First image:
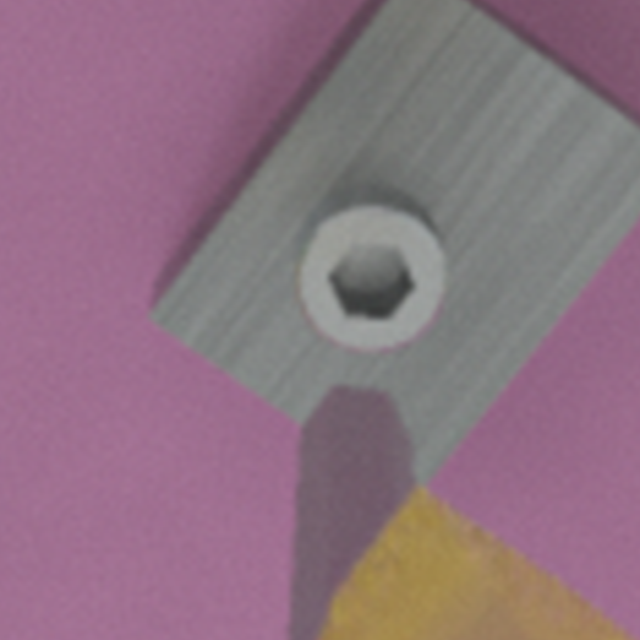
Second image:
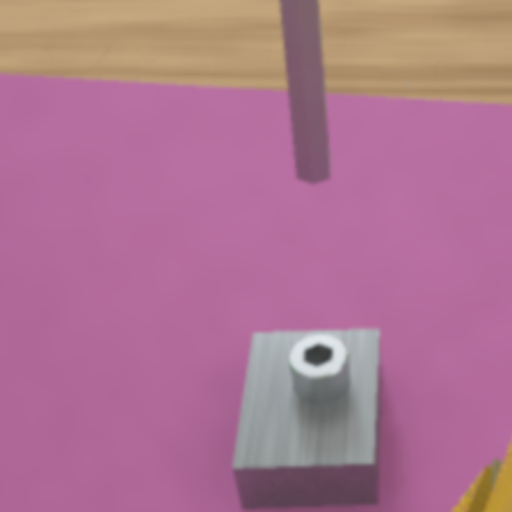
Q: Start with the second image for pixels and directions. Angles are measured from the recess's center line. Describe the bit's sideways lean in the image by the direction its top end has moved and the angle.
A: Right, 2°

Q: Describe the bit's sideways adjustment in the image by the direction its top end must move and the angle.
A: Left, 2°

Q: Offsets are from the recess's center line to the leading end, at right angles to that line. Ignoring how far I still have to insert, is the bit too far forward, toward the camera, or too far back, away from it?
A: It's too far forward.

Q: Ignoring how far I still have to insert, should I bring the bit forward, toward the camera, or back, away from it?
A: I should bring it back.

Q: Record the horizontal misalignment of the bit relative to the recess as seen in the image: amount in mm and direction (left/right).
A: 3.7 mm right

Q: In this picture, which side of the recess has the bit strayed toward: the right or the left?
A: It has strayed toward the right.
